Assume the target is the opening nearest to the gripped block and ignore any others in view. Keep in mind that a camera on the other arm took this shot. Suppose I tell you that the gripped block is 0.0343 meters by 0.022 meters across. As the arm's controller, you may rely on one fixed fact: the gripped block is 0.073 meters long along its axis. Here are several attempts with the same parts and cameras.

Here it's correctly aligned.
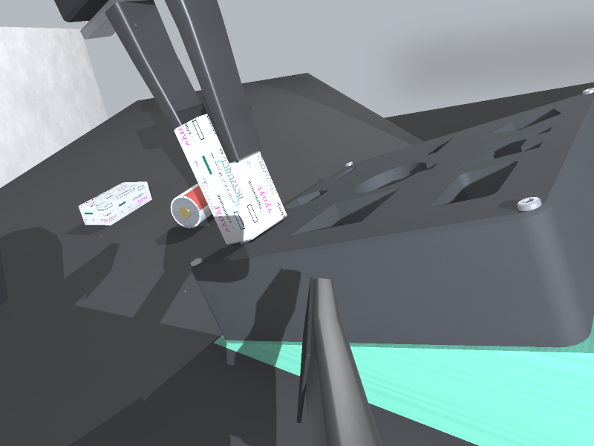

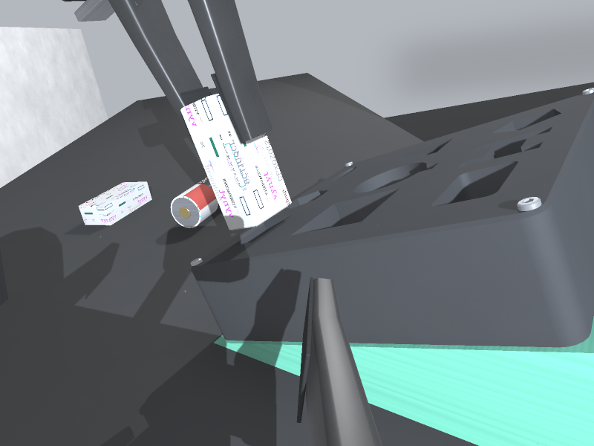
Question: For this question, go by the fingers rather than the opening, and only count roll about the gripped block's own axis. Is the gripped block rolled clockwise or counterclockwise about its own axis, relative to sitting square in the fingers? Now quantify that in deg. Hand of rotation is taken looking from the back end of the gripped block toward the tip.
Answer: 4 degrees clockwise

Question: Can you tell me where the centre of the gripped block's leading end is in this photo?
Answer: (261, 217)

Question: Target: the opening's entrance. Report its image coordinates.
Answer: (257, 230)

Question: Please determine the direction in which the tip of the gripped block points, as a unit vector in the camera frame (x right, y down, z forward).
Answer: [0.34, 0.91, 0.23]

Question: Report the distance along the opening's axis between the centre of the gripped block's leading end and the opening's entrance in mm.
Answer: 7.5 mm

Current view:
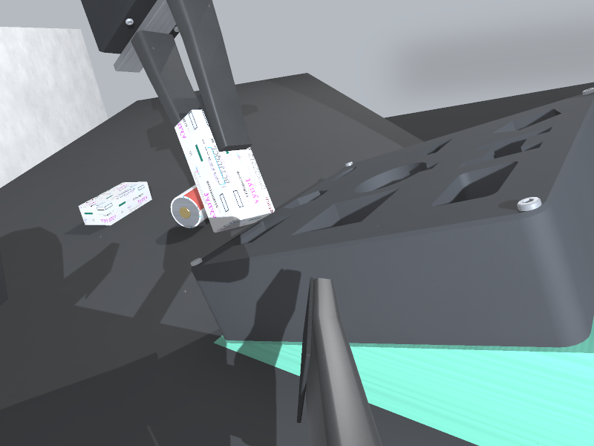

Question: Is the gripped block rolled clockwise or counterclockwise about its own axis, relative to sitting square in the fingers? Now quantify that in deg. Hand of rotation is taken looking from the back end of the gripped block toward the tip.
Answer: 0 degrees

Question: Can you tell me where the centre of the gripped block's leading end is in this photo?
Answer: (245, 222)

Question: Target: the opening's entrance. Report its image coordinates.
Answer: (257, 230)

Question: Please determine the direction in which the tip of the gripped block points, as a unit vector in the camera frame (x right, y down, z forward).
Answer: [0.37, 0.92, -0.11]

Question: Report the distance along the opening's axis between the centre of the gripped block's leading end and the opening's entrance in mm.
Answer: 5.9 mm
